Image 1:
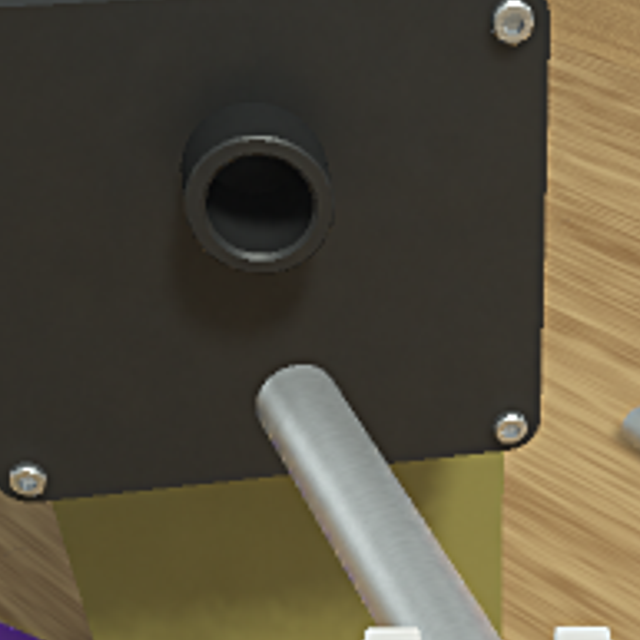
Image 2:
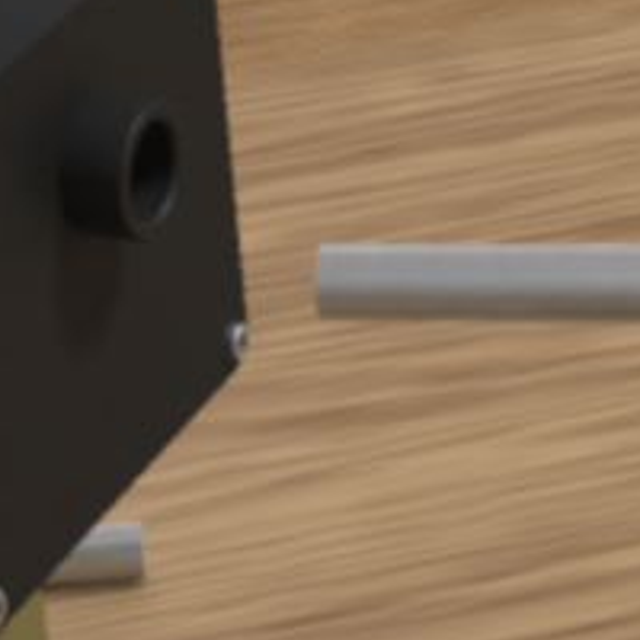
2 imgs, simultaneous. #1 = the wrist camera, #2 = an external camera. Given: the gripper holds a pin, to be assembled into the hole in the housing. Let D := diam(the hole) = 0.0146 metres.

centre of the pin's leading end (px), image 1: (296, 401)
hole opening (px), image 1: (260, 208)
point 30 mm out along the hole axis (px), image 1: (276, 329)
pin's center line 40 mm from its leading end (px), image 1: (408, 585)
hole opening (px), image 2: (155, 171)
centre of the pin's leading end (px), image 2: (322, 282)
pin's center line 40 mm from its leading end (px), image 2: (600, 283)
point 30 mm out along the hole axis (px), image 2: (346, 198)
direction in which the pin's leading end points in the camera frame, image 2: [-0.99, 0.00, 0.13]
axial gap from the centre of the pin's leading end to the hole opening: 24.4 mm
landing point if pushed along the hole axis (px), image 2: (169, 259)
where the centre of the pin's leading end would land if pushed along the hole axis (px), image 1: (282, 302)
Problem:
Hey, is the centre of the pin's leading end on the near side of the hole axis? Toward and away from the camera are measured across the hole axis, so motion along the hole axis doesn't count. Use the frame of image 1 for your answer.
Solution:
no
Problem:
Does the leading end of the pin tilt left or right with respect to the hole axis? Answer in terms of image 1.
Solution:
left
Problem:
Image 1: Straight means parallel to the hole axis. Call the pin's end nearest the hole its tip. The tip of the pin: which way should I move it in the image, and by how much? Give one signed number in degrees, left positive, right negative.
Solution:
-14°
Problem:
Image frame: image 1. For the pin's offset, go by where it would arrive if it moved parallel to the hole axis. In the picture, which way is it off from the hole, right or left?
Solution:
right
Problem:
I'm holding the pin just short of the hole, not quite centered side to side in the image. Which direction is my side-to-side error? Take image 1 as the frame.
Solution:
Rightward.
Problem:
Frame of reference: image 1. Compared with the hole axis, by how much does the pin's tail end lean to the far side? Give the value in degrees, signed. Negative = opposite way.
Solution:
-1
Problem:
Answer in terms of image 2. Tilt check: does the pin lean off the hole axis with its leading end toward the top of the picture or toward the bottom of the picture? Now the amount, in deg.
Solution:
down, 8°
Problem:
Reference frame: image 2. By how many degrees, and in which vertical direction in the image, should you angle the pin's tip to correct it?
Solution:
8° up
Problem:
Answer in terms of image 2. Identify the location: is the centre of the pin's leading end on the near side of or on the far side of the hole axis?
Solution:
far side
